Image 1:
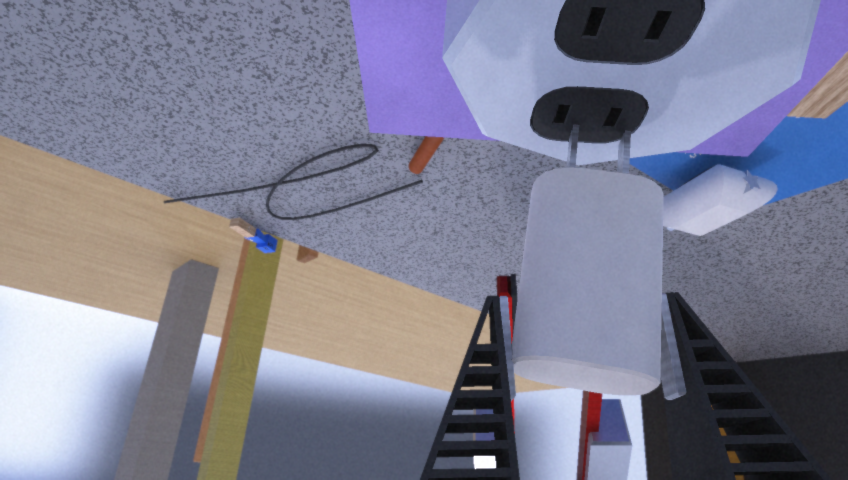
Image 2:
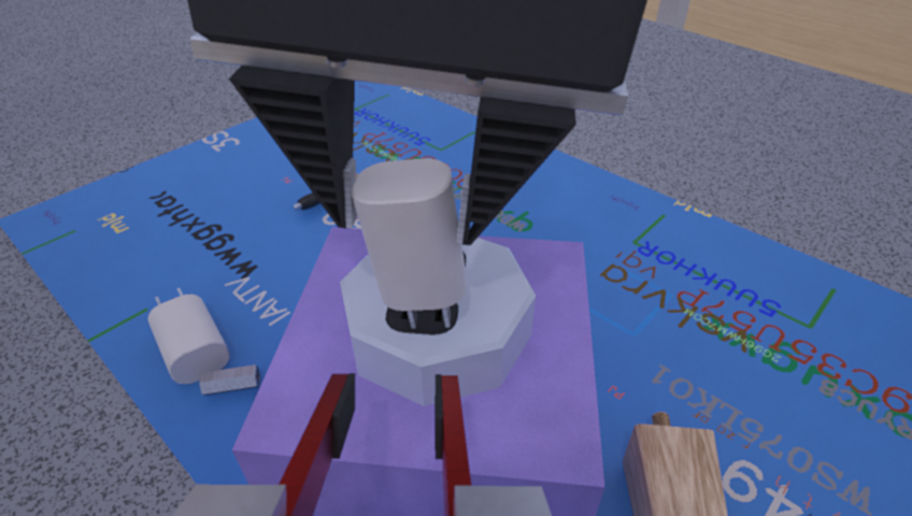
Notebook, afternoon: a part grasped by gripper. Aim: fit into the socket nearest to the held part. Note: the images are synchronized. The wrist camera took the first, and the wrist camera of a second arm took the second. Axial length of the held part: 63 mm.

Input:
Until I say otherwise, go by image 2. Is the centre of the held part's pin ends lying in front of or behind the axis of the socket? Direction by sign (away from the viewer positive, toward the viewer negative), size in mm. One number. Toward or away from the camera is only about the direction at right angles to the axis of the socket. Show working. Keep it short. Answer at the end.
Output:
Image 2: tip at [431, 322], socket at [422, 312]
Image 1: tip at [599, 133], socket at [587, 116]
Let g be the gap along the axis, d the offset away from image 2's camera, and s the offset to the right in image 2
s ≈ 3.3 mm
In image 2 it looks -3.9 mm out along the axis: 0.69 g + 0.72 d - 0.01 s = -3.9
In image 1 it looks 4.6 mm out along the axis: 0.8 g - 0.59 d + 0.05 s = 4.6
Solving: g = 0.9 mm, d = -6.3 mm
Final answer: -6.3
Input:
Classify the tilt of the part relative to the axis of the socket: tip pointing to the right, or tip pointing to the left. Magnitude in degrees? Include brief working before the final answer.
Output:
Tip at [431, 322]
50 mm back along its center line: [408, 214]
If it were straight, that would be at [425, 214]
The difference has a component of 17.0 px to the left
At about 3.16 px/mm, that's 17.0 / 3.16 = 5.4 mm
Its rear end leans asin(5.4 / 50) = 6° that way, so its tip points to the right
Final answer: right, 6 deg
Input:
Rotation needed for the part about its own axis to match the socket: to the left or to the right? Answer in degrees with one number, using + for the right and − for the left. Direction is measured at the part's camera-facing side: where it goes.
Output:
-3
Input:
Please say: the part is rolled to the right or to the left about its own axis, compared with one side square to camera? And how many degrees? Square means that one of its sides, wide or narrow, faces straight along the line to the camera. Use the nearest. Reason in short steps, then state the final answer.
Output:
Across its tip, its midline runs from [412, 323] to [450, 321]
Square to the camera, that would run from [412, 326] to [450, 318]
So it's rolled about 14° to the left
Final answer: left, 14 deg
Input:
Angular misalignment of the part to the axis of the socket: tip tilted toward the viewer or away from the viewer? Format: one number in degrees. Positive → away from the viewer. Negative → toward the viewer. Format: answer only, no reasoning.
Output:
-1
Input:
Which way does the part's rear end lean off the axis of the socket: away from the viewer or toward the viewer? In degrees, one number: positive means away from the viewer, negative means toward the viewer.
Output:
1
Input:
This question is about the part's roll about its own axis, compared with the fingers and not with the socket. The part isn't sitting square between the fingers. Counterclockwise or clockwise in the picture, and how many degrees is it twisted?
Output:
Counterclockwise, 3°
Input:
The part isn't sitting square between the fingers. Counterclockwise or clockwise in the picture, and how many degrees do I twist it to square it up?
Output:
Clockwise, 3°
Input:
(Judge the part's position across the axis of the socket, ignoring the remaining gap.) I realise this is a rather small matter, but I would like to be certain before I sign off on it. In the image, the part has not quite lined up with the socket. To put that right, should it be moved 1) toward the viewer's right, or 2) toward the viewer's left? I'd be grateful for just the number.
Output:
2
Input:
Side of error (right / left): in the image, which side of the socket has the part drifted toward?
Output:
Right
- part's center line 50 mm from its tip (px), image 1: [585, 319]
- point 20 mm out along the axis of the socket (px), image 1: [590, 186]
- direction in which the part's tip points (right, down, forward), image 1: [0.19, -0.90, 0.40]
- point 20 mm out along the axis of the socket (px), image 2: [419, 273]
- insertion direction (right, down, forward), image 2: [0.01, 0.76, 0.65]
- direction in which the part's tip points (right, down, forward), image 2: [0.12, 0.76, 0.64]
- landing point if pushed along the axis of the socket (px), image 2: [431, 323]
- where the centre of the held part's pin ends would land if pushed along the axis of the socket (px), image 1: [599, 131]
